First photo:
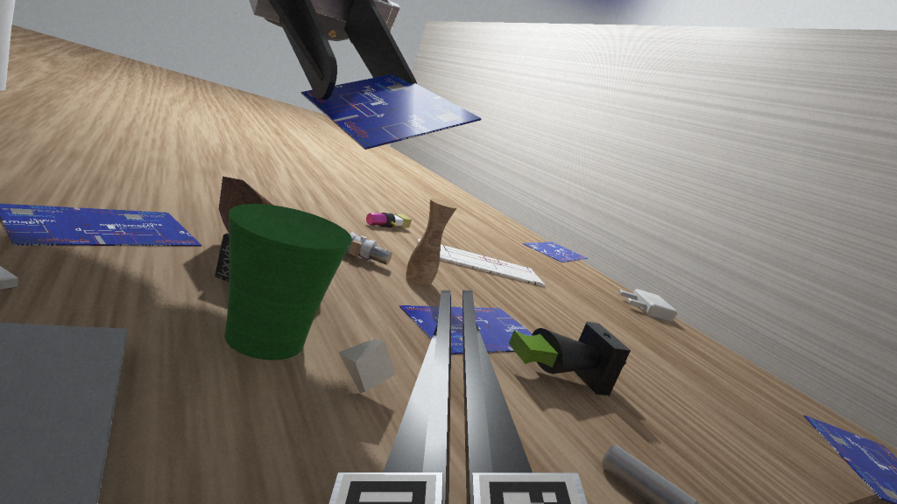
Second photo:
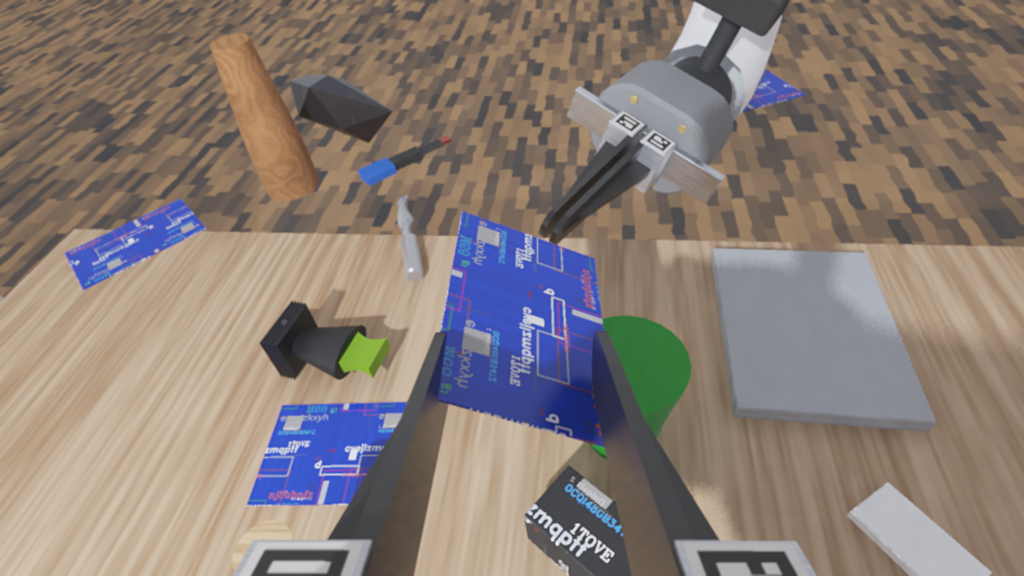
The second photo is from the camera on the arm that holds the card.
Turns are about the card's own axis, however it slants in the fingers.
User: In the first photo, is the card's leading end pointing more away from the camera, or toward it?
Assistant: toward
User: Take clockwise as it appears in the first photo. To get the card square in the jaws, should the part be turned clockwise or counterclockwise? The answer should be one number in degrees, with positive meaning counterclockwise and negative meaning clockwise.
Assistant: -23.1
